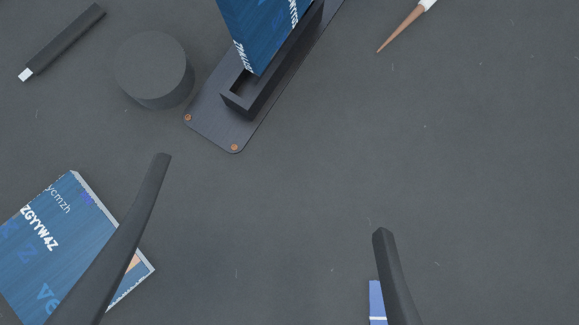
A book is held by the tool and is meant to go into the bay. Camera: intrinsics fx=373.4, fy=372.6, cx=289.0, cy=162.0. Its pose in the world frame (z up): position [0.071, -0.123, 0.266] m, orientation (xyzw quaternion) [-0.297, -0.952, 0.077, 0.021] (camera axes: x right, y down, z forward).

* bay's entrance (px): [272, 44]
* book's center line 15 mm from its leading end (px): [284, 11]
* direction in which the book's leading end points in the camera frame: [0.10, 0.22, 0.97]
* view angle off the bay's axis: 26.7°
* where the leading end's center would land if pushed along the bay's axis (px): [286, 25]

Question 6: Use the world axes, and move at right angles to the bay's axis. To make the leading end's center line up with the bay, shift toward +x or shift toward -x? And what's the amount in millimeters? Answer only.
16 mm +x

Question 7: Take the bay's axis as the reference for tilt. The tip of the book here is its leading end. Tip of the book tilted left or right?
Right

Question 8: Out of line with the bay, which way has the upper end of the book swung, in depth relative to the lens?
Away from the lens

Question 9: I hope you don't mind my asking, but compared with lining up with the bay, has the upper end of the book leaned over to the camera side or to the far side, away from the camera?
Far side

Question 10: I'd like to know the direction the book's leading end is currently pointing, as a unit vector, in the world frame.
[-0.04, 0.11, -0.99]

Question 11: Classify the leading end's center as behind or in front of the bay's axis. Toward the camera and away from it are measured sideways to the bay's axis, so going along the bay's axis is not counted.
behind

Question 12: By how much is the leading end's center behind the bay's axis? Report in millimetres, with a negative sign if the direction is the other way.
13

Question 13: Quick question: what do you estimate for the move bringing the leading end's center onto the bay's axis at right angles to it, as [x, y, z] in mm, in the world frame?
[15.7, 6.0, 0.0]

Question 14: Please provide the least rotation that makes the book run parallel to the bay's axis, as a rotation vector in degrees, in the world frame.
[-6, -2, 0]

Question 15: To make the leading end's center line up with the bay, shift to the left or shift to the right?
left
